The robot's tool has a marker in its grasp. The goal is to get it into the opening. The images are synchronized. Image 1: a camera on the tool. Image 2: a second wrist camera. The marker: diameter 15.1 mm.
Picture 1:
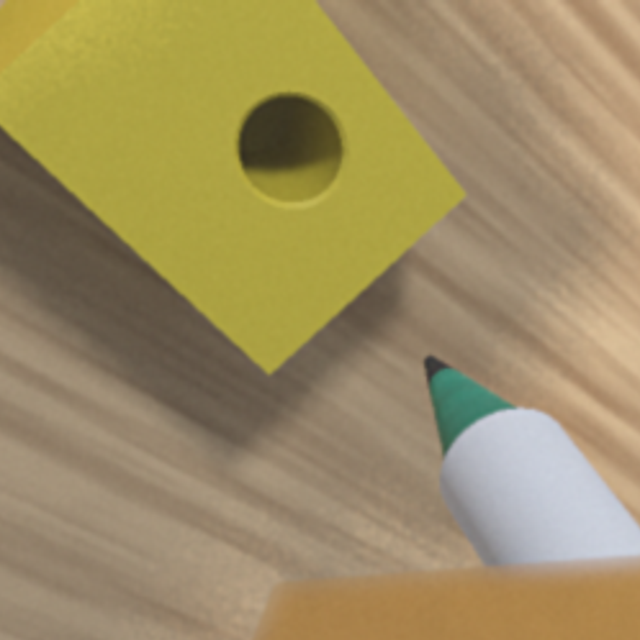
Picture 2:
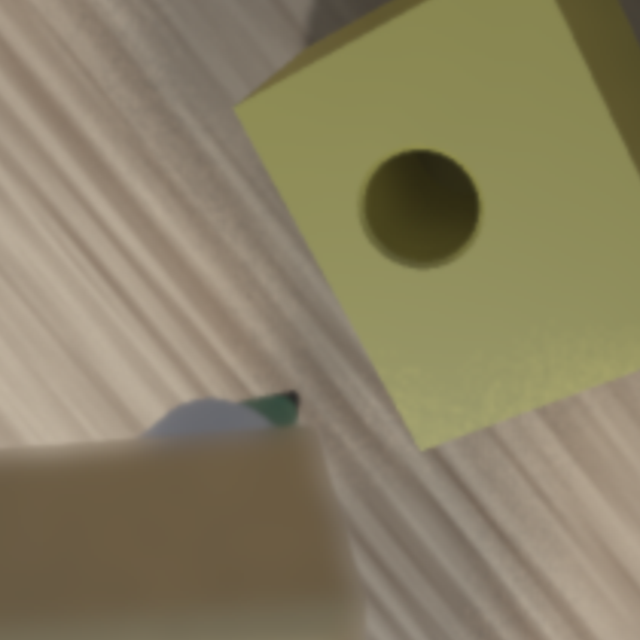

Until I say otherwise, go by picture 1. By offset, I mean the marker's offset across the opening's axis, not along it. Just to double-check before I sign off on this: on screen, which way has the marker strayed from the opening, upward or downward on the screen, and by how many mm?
Downward, 4.8 mm

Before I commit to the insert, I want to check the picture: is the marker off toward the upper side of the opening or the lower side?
It's off toward the lower side in the picture.

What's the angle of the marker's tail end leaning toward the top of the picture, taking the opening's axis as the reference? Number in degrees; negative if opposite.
-7

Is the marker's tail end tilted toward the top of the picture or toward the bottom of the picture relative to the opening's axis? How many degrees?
down, 7 deg

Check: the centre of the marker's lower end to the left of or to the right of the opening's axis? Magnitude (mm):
left, 3.9 mm
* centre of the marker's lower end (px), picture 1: (429, 360)
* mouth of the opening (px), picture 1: (292, 151)
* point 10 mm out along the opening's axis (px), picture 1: (309, 168)
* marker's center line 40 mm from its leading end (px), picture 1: (567, 556)
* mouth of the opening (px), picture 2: (419, 208)
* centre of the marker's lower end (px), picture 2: (293, 397)
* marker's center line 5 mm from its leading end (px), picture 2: (279, 412)
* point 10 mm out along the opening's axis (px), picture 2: (403, 231)
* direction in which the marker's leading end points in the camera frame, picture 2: [0.38, -0.37, 0.85]
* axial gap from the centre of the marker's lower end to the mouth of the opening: 74.5 mm
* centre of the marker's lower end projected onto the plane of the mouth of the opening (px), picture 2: (450, 179)
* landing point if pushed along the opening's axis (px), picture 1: (274, 185)

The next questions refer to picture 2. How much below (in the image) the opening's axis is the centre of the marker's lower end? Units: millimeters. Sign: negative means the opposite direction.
-4.8

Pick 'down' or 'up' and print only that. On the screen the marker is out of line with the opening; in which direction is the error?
up
